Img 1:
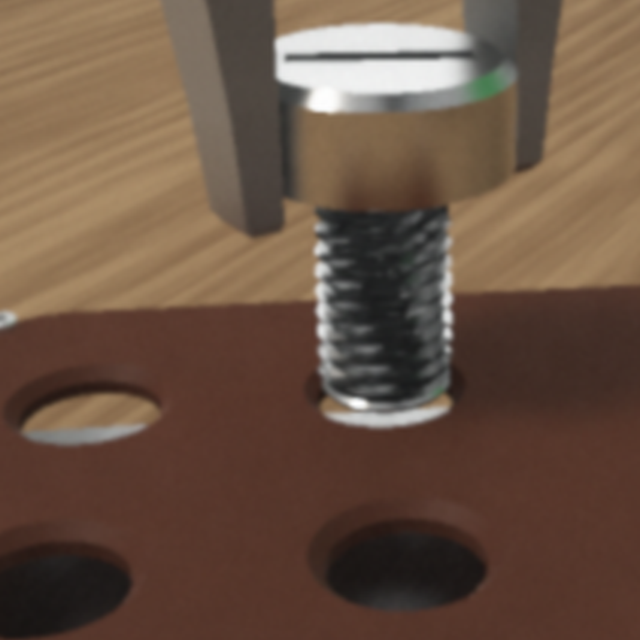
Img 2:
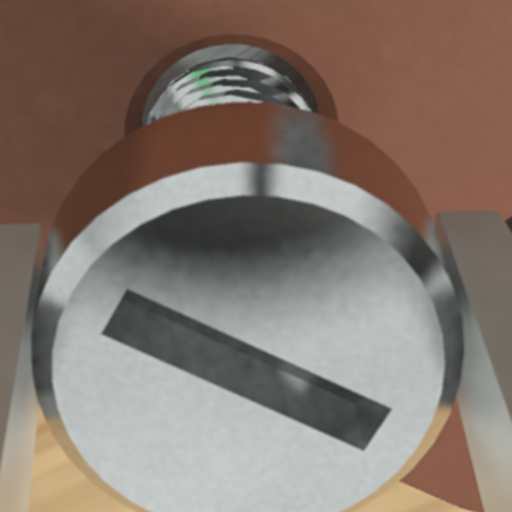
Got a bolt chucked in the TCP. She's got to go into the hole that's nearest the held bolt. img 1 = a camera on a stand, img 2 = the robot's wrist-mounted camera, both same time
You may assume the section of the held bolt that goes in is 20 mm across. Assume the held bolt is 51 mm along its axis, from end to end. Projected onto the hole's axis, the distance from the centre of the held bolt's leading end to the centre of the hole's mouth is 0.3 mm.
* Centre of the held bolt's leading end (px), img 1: [386, 384]
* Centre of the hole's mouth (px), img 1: [385, 385]
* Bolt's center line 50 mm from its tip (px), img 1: [379, 63]
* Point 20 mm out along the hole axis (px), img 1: [381, 265]
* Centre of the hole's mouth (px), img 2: [231, 134]
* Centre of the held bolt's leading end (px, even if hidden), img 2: [230, 134]
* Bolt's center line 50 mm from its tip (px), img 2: [247, 365]
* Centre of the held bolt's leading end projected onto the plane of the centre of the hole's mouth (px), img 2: [230, 134]
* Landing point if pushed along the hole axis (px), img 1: [386, 385]

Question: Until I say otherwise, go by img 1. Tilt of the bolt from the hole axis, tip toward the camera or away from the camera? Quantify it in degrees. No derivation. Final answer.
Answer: 0°

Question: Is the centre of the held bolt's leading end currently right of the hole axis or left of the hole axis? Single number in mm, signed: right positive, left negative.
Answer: 0

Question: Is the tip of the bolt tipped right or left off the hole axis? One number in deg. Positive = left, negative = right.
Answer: 1

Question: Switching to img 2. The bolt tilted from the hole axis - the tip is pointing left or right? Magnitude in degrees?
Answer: 0°

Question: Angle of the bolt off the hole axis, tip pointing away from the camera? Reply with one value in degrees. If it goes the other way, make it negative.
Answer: 1
